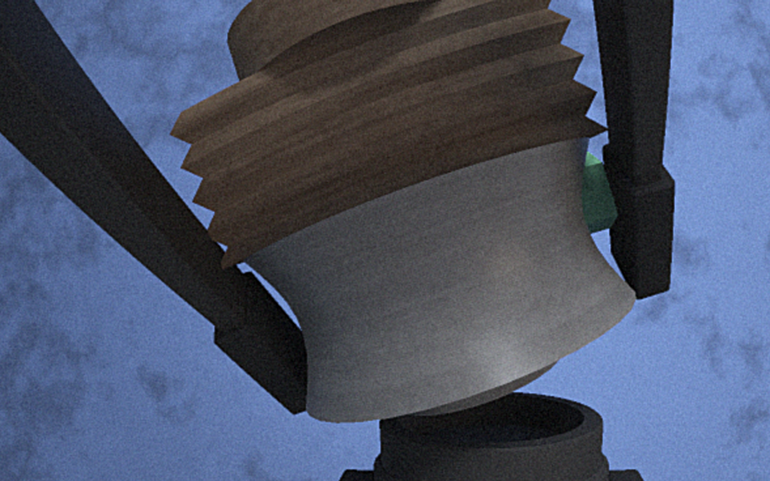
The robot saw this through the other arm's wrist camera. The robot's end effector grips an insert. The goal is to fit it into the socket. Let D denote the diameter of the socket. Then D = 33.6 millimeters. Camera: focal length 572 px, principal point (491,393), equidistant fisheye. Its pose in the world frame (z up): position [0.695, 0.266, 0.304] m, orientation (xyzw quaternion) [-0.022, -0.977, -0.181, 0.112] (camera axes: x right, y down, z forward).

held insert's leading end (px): (478,374)
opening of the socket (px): (491,414)
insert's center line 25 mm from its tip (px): (429,234)
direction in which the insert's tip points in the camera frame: [0.31, 0.89, 0.33]
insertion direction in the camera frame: [0.00, 0.98, 0.22]
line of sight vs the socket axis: 75 degrees
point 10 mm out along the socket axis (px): (491,359)
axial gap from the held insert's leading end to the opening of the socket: 8 mm
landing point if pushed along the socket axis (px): (478,419)
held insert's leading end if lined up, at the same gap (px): (491,370)

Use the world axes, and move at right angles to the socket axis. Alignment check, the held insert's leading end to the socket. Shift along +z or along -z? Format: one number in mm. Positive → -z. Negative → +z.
3

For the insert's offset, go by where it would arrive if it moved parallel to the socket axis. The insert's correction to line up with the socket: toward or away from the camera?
Away

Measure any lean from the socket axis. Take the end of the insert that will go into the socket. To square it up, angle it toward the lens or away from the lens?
Toward the lens

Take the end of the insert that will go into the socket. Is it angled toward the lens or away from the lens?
Away from the lens

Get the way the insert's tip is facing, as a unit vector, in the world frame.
[-0.30, 0.95, 0.08]

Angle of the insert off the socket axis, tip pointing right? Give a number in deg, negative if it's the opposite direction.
18

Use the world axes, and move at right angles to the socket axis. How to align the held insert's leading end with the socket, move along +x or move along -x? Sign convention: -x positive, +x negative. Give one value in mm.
3

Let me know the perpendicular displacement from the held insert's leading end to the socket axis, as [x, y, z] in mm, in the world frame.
[-2.9, 0.5, -3.0]
